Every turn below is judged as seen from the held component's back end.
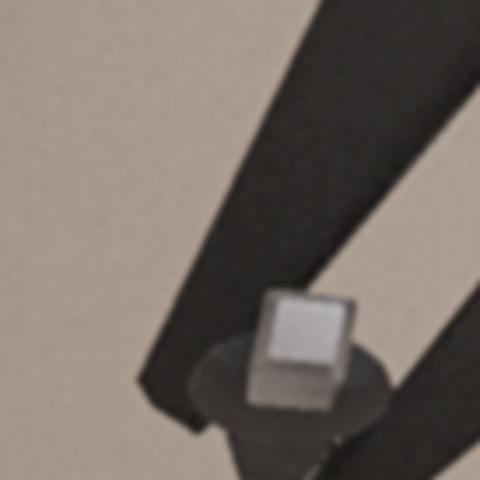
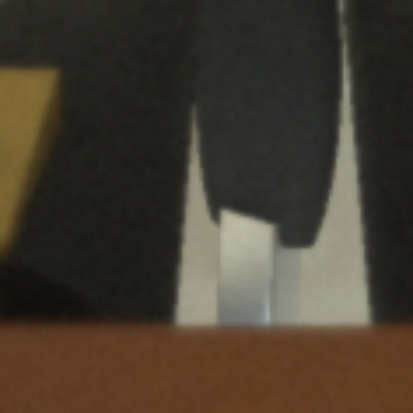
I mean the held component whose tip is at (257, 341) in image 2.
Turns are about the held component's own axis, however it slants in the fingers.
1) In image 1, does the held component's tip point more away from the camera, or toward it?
Toward
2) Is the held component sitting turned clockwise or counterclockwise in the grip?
Clockwise
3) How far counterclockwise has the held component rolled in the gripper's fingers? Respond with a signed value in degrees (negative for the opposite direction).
-28
